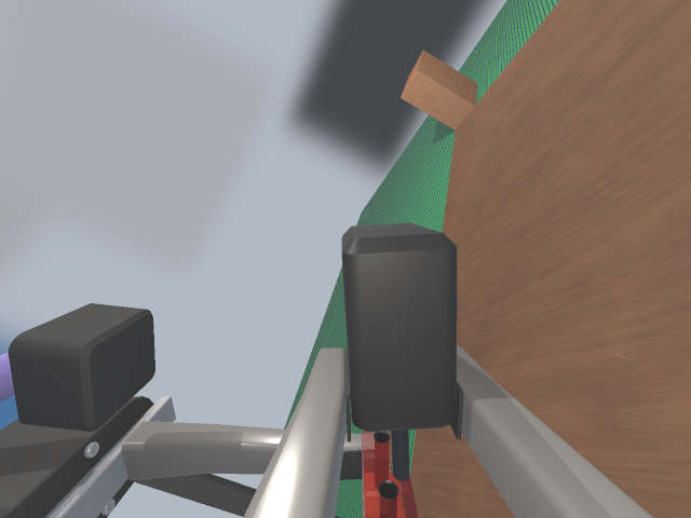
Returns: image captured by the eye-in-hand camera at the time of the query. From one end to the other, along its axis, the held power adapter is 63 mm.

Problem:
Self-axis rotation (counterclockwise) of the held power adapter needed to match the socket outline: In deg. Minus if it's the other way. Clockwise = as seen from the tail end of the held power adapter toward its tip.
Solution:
-2
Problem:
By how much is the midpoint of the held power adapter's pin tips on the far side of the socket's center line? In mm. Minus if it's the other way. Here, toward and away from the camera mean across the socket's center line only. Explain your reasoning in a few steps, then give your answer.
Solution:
Tip at [395, 446], socket at [384, 460]
Gap along the axis ≈ 7.4 mm
Pushed straight in, it lands at [394, 468]
Its miss has a component of 7.2 px to the near side
Scale that way ≈ 2.81 px/mm
Offset = 7.2 / 2.81 = 2.6 mm
Final answer: -2.6
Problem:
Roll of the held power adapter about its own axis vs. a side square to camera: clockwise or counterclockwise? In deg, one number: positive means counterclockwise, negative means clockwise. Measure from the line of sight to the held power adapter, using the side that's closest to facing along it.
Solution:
8
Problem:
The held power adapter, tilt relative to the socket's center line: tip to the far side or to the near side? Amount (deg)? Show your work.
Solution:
If it were straight, the held power adapter would be seen about 48° from end-on
It's seen about 48° from end-on
Its tail end leans 48 - 48 = 0°
Final answer: 0°
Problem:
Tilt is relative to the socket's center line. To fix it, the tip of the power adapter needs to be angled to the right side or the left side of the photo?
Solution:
It needs to be angled to the left side.
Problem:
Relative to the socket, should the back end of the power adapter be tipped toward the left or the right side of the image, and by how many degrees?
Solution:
Toward the right side, 2 degrees
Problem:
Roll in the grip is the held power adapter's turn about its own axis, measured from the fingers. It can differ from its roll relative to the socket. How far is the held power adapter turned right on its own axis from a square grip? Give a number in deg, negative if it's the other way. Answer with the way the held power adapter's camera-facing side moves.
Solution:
0
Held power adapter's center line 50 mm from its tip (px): [389, 278]
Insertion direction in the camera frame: [0.02, 0.98, 0.19]
